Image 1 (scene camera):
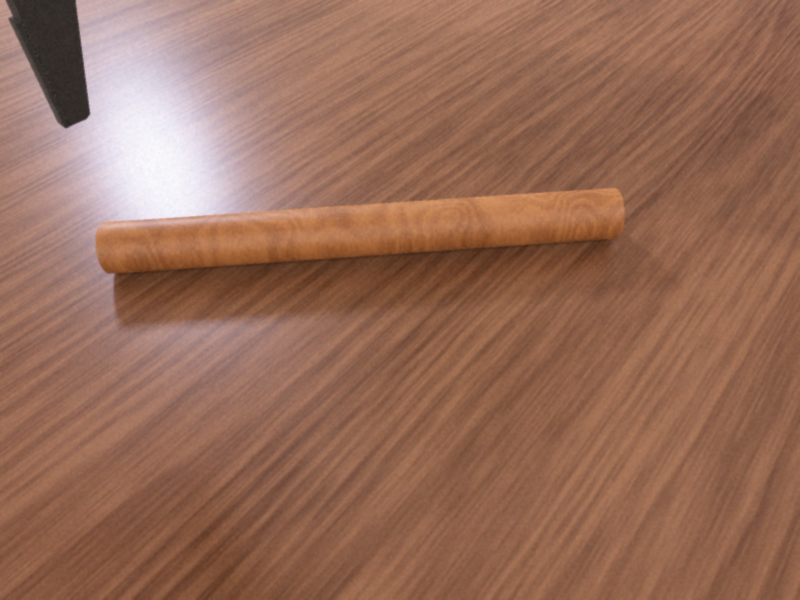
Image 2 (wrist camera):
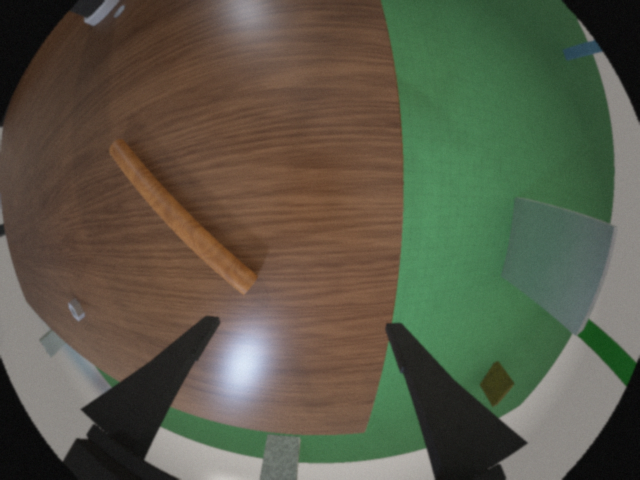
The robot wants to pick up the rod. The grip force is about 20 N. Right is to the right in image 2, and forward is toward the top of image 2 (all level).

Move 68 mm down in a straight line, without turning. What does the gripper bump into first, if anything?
The rod
